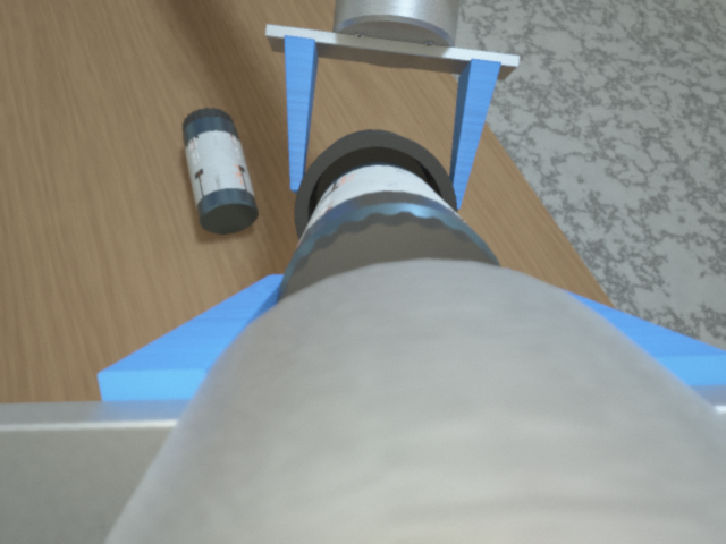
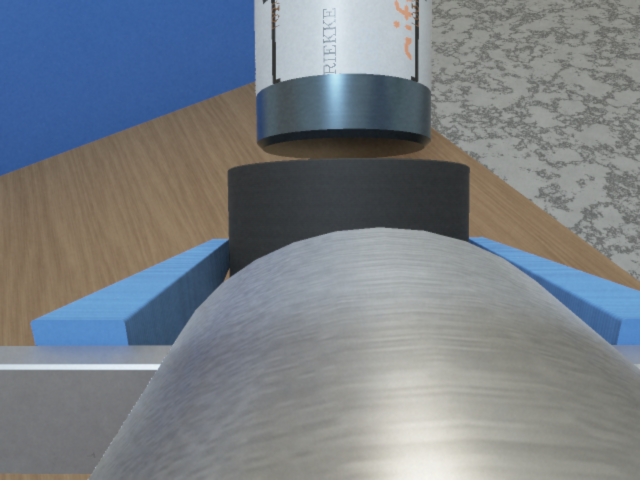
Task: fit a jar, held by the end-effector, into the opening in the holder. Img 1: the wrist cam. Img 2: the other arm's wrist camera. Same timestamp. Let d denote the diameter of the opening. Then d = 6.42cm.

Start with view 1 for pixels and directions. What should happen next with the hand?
Move the jar 0.27 cm toward the top of the picture. Then guide it straight in.
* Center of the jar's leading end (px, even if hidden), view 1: [377, 225]
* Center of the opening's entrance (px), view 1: [375, 216]
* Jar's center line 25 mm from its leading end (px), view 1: [379, 238]
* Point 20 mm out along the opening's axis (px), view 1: [377, 225]
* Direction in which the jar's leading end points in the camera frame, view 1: [0.00, -0.29, 0.96]
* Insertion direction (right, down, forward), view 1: [0.00, -0.29, 0.96]
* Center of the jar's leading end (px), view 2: [342, 150]
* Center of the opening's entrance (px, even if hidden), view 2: [346, 171]
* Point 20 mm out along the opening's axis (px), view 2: [345, 109]
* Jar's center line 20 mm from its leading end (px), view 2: [342, 89]
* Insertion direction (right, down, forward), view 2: [0.01, 1.00, 0.06]
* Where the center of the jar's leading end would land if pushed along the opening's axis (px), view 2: [342, 171]
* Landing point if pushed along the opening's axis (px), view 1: [377, 222]
